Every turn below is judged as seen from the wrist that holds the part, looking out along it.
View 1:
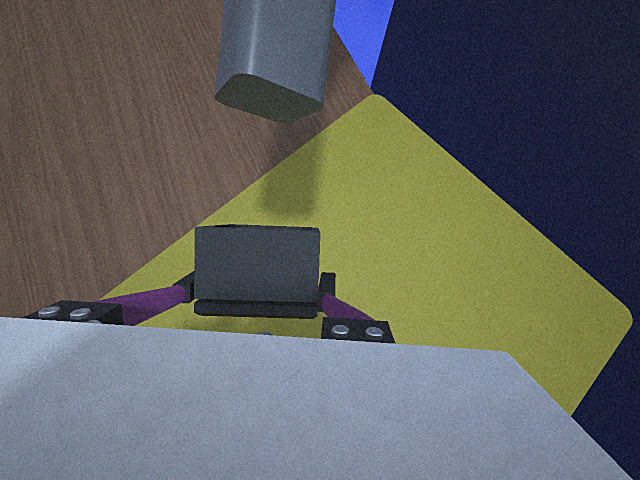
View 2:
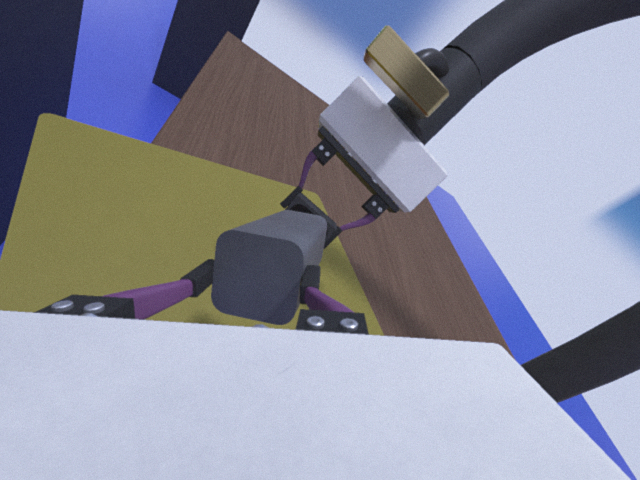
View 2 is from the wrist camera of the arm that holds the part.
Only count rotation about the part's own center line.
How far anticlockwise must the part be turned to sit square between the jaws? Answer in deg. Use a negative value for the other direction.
6.6
